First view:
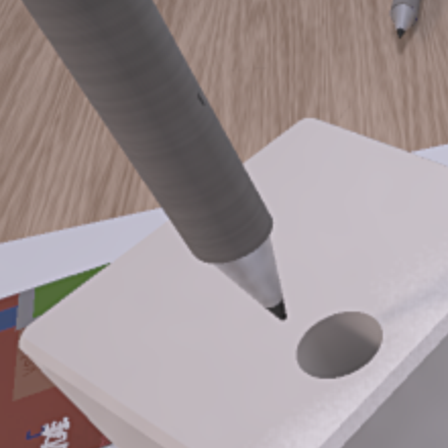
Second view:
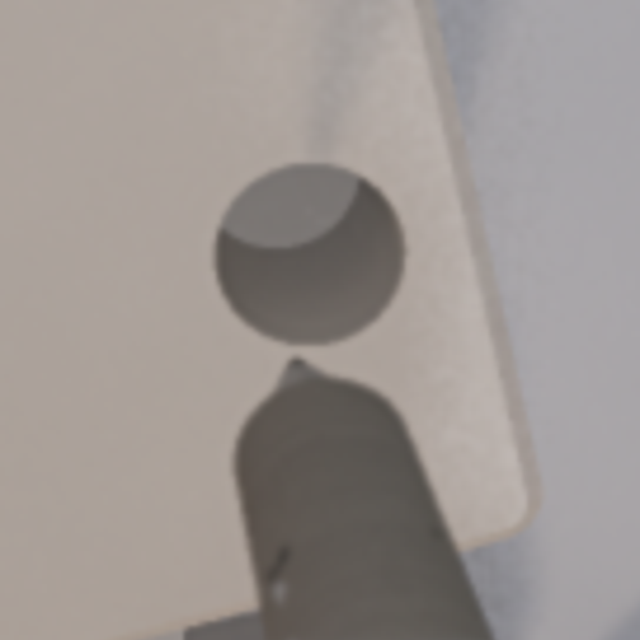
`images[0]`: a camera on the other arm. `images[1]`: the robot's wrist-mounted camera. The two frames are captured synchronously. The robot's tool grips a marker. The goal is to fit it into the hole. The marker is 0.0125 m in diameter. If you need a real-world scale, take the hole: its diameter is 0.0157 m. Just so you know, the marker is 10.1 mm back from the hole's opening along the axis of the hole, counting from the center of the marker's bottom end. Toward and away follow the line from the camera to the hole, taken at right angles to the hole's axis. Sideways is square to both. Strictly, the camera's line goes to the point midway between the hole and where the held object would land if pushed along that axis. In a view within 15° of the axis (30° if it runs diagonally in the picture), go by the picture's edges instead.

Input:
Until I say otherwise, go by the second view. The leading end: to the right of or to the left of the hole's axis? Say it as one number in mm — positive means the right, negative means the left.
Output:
-3.9
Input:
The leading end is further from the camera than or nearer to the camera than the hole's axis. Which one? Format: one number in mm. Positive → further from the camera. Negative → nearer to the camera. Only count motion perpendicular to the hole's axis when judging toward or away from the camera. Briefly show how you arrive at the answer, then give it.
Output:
The second view: leading end at (295,364), hole at (310,256)
The first view: leading end at (283,318), hole at (339,344)
Let g be the gap along the axis, d the offset away from the second view's camera, and s the offset to the right in the second view
s ≈ -3.9 mm
In the second view it looks 7.5 mm out along the axis: 0.3 g + 0.95 d + 0.04 s = 7.5
In the first view it looks 8.0 mm out along the axis: 0.71 g - 0.34 d - 0.61 s = 8.0
Solving: g = 10.2 mm, d = 4.8 mm
Answer: 4.8
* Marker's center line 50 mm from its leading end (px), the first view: (122,54)
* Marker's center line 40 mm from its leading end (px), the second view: (362,591)
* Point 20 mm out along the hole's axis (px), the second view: (340,333)
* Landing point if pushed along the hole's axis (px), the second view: (283,324)
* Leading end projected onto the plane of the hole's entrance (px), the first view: (305,355)
